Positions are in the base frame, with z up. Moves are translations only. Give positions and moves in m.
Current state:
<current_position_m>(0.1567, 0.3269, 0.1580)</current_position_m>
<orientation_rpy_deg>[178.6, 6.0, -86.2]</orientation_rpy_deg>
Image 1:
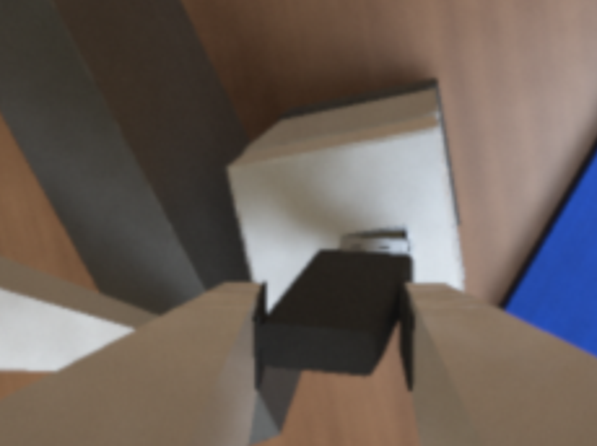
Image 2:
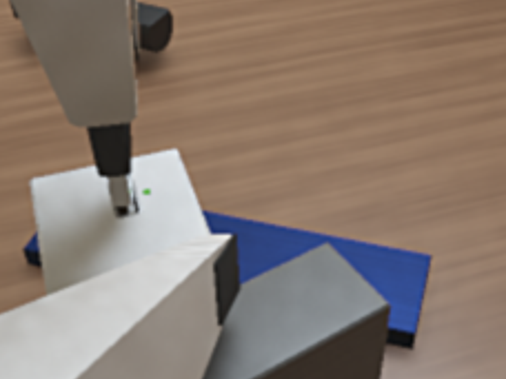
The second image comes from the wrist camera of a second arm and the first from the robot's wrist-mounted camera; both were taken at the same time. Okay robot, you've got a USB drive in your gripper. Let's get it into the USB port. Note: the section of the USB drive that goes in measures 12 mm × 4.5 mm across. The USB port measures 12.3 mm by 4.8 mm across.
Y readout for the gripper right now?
0.3269 m

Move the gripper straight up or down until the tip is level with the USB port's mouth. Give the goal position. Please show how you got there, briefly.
Now at (0.1567, 0.3269, 0.1580)
Move by (0.0000, 0.0000, -0.0030)
x: 0.1567 + 0.0000 = 0.1567
y: 0.3269 + 0.0000 = 0.3269
z: 0.1580 - 0.0030 = 0.1550
Answer: (0.1567, 0.3269, 0.1550)
